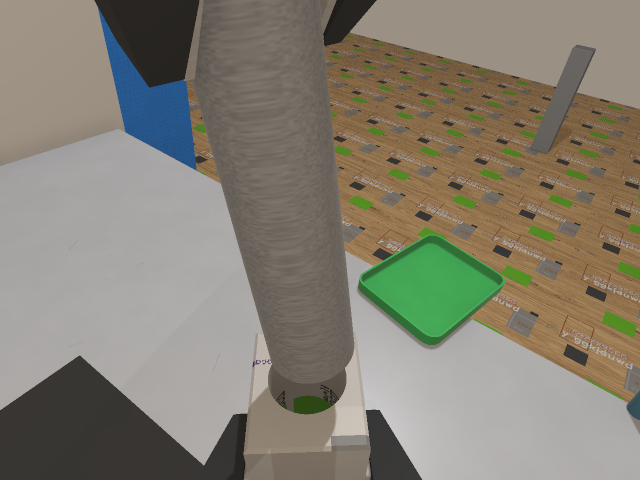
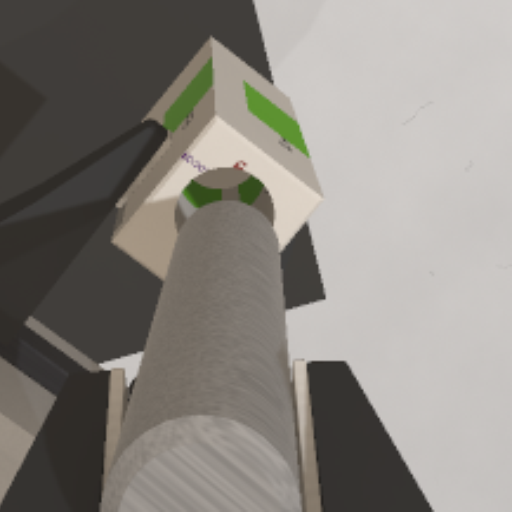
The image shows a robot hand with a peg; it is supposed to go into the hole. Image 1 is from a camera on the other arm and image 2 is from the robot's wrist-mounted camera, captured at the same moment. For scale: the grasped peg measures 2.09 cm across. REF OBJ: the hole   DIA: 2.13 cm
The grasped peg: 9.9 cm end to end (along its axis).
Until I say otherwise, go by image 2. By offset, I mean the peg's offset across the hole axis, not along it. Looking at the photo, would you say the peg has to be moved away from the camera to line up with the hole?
No

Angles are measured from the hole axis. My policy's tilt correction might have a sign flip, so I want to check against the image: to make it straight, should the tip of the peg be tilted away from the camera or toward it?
The tip should be tilted toward the camera.

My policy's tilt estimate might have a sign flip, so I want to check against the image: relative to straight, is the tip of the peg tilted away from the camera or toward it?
The tip is tilted away from the camera.

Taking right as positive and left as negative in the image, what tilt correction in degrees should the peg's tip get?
-3°

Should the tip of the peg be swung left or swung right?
It should be swung left.
